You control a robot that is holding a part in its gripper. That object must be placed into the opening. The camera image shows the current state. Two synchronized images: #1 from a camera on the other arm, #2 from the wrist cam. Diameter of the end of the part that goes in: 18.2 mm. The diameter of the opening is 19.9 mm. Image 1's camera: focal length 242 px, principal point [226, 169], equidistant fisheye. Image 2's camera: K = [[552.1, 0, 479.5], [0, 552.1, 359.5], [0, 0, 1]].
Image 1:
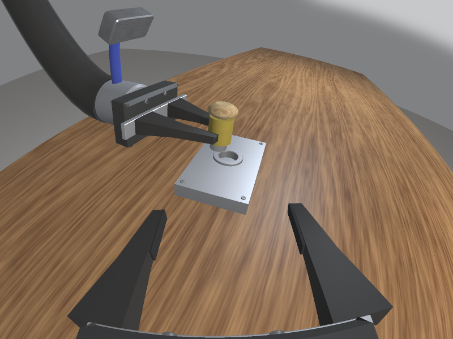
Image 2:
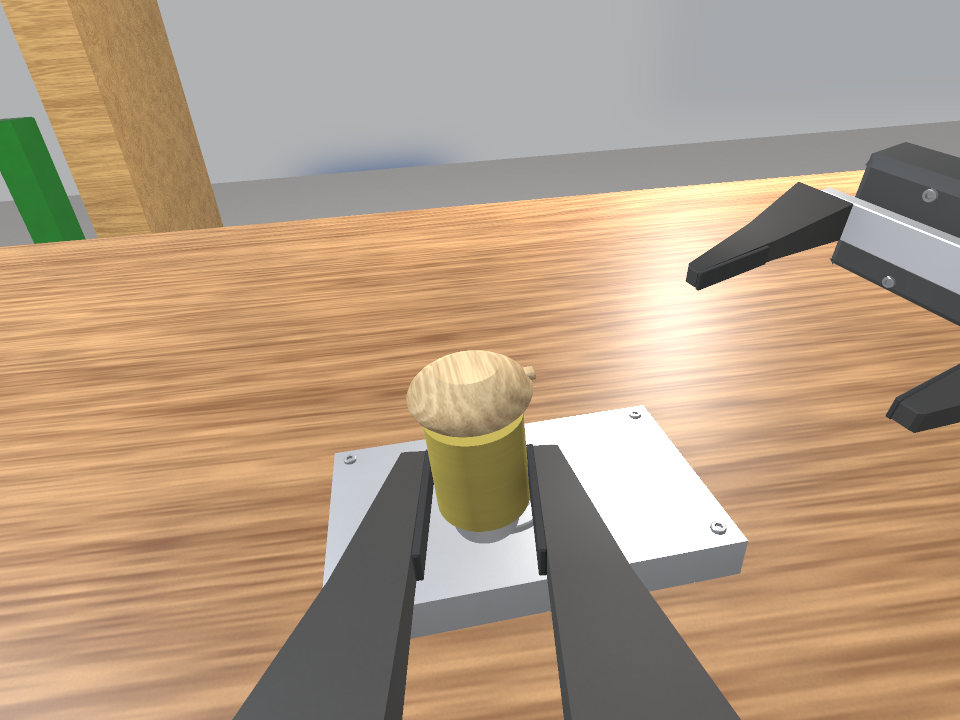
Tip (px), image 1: [218, 147]
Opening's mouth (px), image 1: [228, 155]
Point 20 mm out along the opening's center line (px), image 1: [230, 138]
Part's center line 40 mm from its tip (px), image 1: [222, 112]
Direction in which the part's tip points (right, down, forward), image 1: [-0.13, 0.83, 0.55]
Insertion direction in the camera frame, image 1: [-0.11, 0.81, 0.58]
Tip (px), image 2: [486, 519]
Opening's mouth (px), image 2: [500, 489]
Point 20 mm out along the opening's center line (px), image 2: [497, 437]
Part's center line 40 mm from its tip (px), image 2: [470, 400]
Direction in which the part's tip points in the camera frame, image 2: [0.10, 0.87, 0.49]
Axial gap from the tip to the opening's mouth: 0.3 cm
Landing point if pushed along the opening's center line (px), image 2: [487, 525]
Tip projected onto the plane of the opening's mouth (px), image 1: [217, 149]

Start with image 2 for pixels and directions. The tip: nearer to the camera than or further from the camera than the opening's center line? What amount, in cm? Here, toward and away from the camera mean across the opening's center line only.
Nearer, 1.4 cm

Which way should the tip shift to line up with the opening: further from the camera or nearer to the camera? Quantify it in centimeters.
Further, 1.4 cm

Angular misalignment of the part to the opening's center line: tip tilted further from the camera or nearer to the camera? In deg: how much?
0°

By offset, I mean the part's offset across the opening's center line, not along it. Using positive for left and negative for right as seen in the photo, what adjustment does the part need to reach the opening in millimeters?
-4 mm

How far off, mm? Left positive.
4 mm

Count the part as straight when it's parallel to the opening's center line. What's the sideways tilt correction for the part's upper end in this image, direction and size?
Right, 2°

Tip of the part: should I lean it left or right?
Left.
